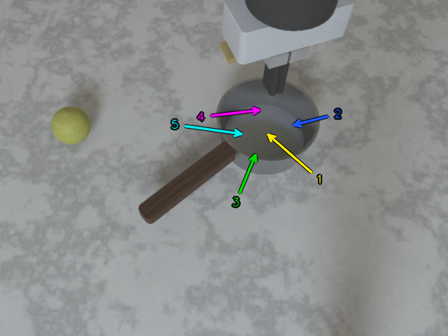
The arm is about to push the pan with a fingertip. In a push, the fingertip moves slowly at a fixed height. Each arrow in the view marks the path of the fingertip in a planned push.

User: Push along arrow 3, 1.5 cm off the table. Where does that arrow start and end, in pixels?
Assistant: From (239, 192) to (255, 154)

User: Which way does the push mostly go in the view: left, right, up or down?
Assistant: up

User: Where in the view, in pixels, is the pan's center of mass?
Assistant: (259, 134)

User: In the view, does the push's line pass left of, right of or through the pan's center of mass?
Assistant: Through it

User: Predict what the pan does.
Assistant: It slides along with almost no turn.
